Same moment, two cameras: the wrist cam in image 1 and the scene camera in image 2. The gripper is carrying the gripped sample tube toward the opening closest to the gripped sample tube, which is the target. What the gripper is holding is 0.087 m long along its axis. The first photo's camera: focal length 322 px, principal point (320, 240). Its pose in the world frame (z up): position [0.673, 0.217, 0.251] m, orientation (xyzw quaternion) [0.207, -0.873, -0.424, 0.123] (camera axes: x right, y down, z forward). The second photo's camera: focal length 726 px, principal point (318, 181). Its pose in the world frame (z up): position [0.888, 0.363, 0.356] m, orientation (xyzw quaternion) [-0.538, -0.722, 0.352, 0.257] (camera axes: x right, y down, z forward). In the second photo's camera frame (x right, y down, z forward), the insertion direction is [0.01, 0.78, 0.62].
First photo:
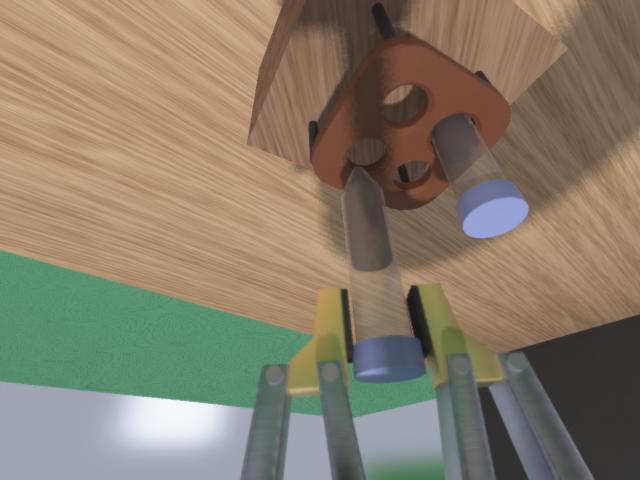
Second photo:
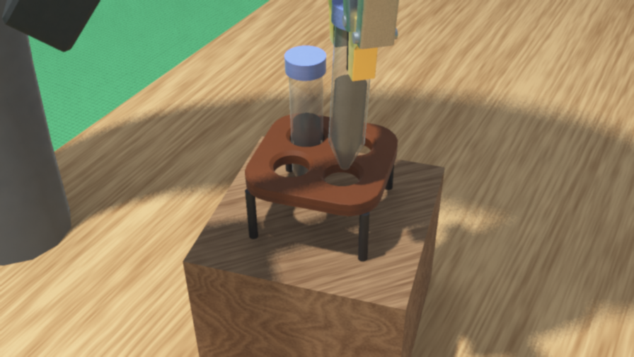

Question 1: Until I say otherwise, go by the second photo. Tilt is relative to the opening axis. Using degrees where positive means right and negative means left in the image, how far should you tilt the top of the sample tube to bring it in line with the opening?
-3°

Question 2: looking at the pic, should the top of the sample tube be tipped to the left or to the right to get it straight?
left

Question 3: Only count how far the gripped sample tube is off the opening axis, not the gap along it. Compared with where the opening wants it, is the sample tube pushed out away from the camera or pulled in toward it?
Pulled in

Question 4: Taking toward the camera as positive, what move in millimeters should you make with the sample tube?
-5.2 mm
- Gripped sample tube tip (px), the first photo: (357, 170)
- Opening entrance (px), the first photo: (367, 159)
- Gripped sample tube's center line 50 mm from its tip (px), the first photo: (372, 266)
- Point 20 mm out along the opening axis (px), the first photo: (373, 189)
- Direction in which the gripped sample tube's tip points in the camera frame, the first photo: [-0.04, -0.82, 0.57]
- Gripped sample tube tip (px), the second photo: (344, 167)
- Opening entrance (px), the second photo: (341, 172)
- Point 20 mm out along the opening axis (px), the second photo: (342, 139)
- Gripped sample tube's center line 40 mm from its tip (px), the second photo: (349, 97)
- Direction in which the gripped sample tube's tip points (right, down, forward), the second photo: [-0.04, 0.79, 0.61]
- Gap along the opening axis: 7.1 mm
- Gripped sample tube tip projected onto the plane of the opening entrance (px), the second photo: (344, 178)
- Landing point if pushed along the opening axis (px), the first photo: (355, 159)

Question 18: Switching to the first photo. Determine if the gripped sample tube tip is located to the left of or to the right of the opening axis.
Left
